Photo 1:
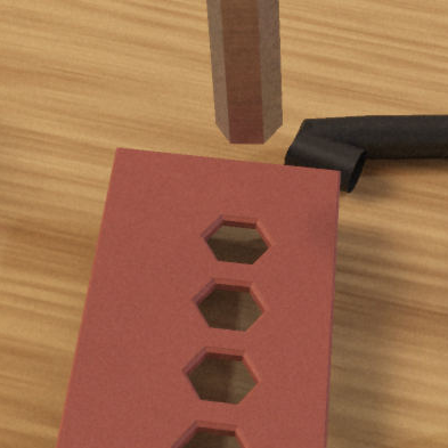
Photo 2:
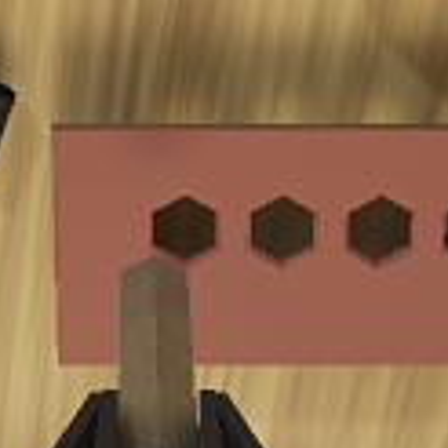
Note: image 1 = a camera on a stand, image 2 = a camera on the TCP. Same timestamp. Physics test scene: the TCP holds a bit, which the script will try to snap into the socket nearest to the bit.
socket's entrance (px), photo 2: (185, 230)
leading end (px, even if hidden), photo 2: (154, 285)
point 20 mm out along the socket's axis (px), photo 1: (251, 128)
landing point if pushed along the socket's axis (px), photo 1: (238, 219)
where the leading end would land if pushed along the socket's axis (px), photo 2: (154, 232)

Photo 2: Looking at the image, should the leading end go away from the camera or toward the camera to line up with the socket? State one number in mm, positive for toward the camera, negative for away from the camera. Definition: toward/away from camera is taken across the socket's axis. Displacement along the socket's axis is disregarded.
0.1
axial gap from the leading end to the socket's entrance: 16.8 mm
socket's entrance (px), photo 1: (238, 239)
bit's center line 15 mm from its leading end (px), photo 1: (244, 34)
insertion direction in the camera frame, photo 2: [0.00, -0.36, 0.93]

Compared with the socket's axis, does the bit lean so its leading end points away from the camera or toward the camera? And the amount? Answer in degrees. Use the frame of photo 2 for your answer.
toward, 7°

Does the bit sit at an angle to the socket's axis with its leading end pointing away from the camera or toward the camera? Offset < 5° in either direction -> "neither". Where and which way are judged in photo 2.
toward
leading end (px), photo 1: (249, 127)
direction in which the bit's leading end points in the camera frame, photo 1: [0.10, 0.66, 0.75]

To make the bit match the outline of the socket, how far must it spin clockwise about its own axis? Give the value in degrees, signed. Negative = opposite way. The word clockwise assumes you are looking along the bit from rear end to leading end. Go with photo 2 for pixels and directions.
0

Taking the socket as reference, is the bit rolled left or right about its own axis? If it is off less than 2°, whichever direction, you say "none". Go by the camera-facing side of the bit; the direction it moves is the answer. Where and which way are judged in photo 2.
none
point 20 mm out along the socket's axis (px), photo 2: (188, 294)
